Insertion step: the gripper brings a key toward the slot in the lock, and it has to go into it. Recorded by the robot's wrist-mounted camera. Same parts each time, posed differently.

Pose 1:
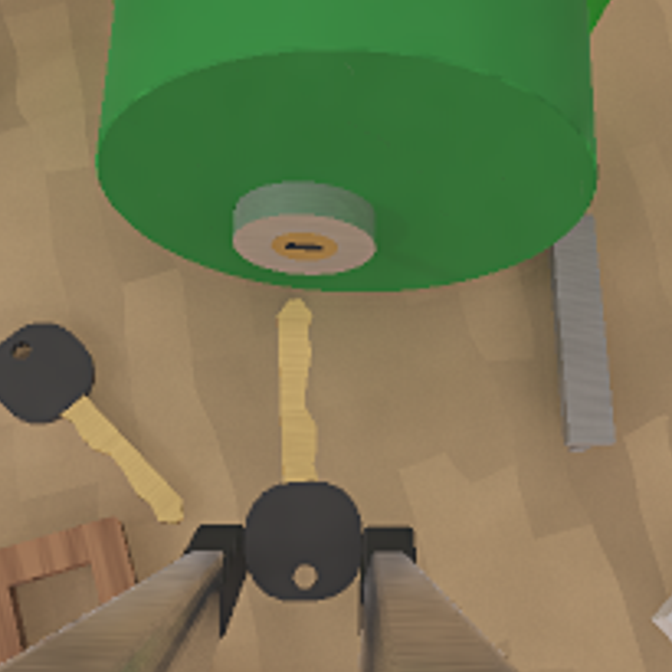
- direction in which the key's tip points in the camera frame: [-0.05, -0.97, 0.22]

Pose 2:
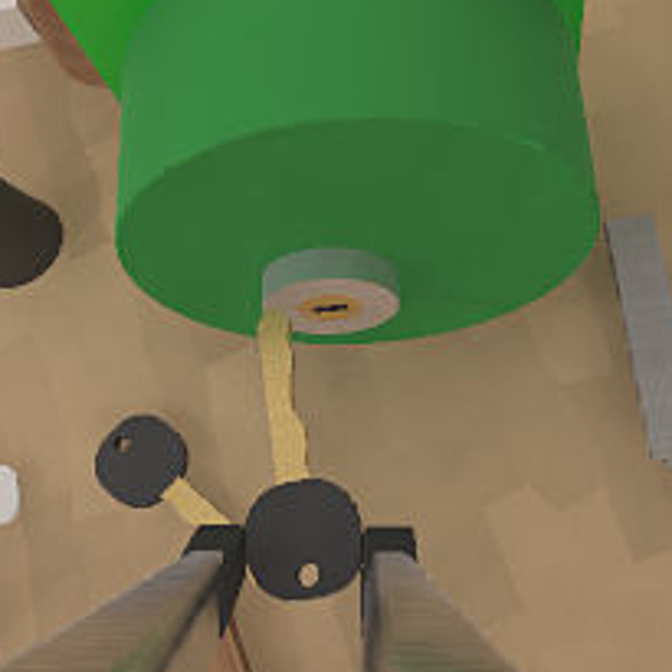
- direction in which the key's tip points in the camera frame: [-0.16, -0.94, 0.31]

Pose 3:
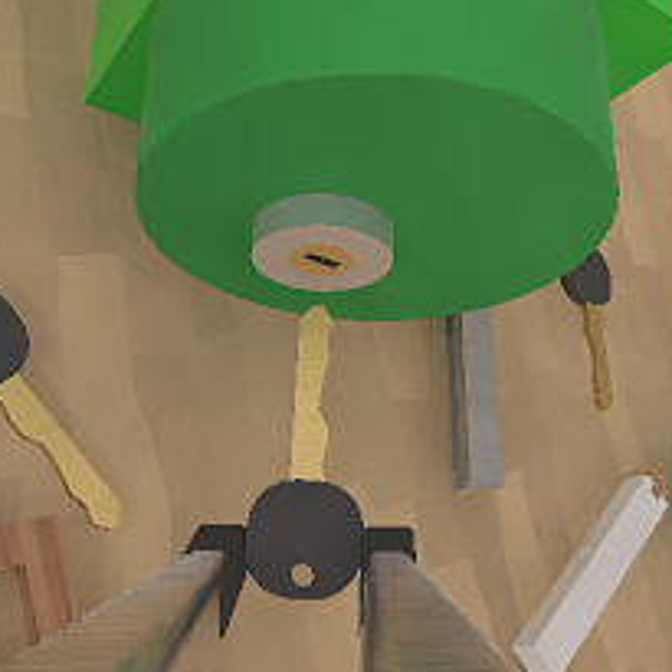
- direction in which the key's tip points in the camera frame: [0.03, -0.94, 0.33]

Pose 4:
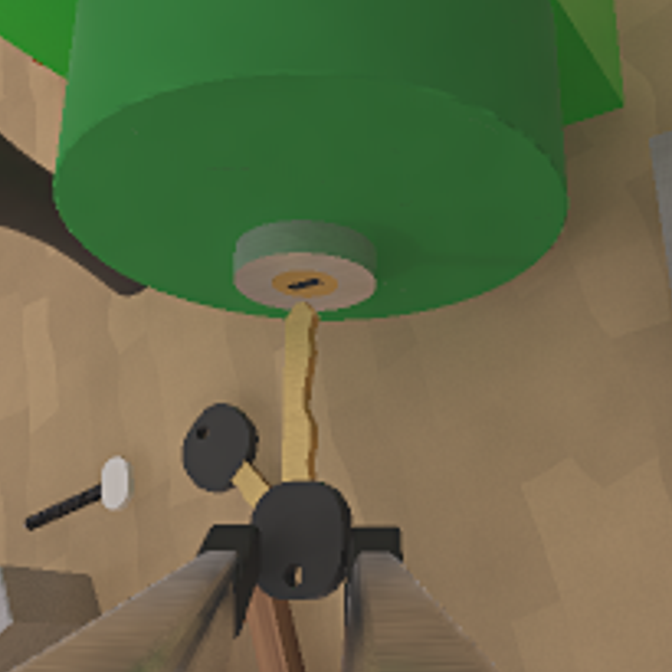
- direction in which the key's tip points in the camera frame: [0.00, -0.96, 0.27]

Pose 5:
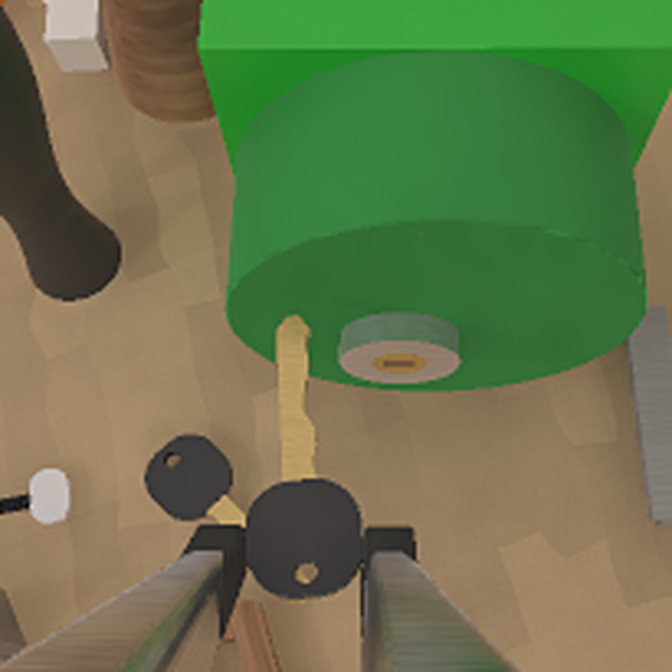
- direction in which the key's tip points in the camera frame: [-0.08, -0.90, 0.42]

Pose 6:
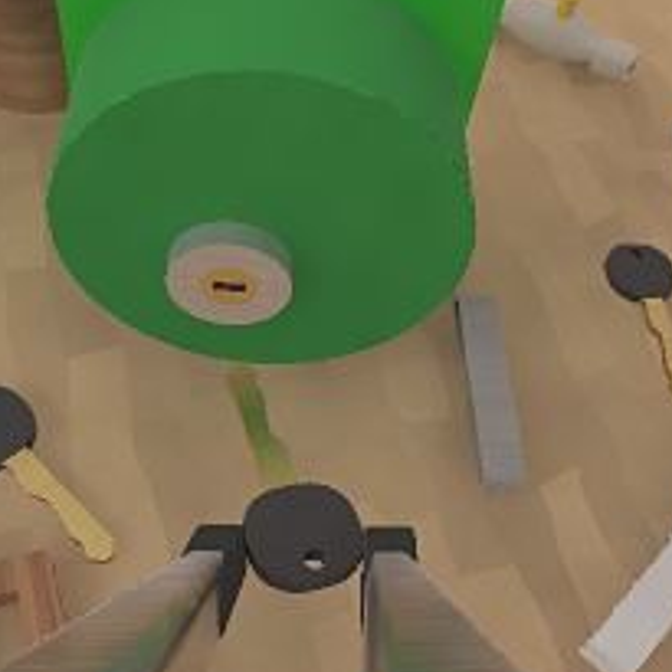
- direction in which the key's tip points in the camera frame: [-0.36, -0.67, 0.65]

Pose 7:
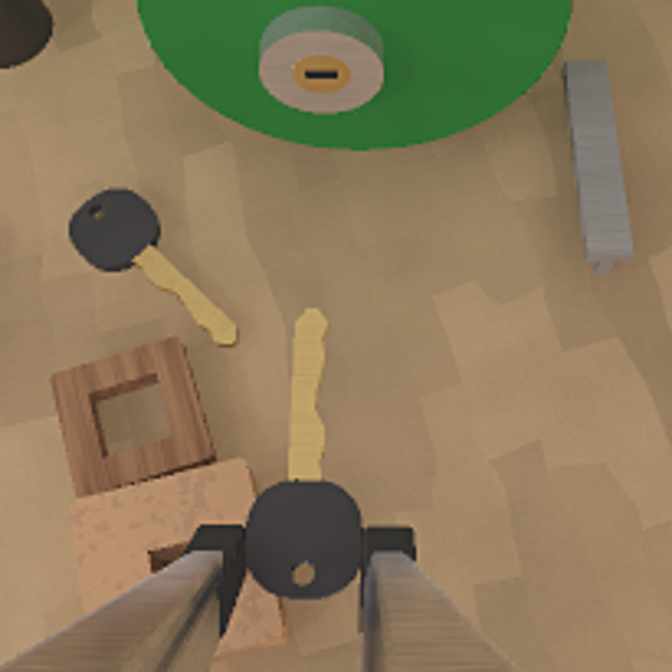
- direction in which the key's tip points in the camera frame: [0.01, -0.93, 0.36]

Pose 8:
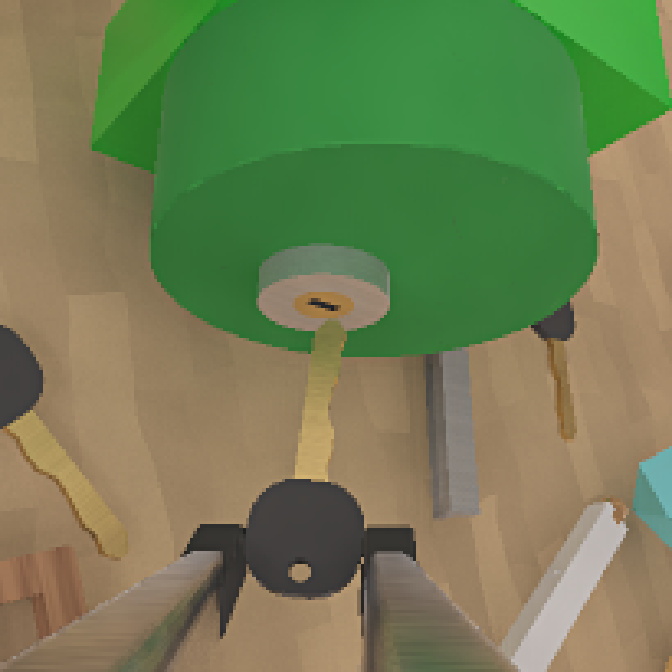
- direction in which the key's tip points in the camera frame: [0.10, -0.89, 0.45]
